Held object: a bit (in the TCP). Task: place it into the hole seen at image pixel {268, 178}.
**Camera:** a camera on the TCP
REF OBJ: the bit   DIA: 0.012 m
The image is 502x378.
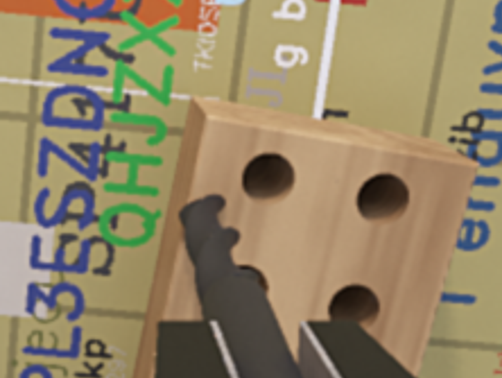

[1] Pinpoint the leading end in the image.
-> (202, 208)

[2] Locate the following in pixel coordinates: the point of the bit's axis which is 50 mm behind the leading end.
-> (222, 270)

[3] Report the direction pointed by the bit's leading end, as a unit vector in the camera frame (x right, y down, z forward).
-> [0.03, -0.28, 0.96]

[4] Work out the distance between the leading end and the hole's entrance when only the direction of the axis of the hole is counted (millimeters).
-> 0 mm

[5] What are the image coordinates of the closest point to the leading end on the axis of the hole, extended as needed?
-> (268, 179)

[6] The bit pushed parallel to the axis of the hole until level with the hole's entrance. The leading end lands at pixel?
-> (202, 208)

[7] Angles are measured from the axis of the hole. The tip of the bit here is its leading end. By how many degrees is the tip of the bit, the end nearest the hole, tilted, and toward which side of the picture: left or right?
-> 2° to the right

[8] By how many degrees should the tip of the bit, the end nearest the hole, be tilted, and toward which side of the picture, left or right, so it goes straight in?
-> 2° to the left

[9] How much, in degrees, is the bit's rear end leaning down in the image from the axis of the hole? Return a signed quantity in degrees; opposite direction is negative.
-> 0

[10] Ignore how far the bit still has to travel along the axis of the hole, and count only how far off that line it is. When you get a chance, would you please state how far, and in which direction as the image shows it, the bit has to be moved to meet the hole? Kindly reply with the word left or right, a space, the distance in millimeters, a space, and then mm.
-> right 16 mm

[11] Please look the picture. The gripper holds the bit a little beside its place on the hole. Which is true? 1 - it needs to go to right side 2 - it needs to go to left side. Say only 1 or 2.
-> 1

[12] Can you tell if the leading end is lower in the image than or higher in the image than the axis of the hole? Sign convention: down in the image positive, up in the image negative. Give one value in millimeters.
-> 7

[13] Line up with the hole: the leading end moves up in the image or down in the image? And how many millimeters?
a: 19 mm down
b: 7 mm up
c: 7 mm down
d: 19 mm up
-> b
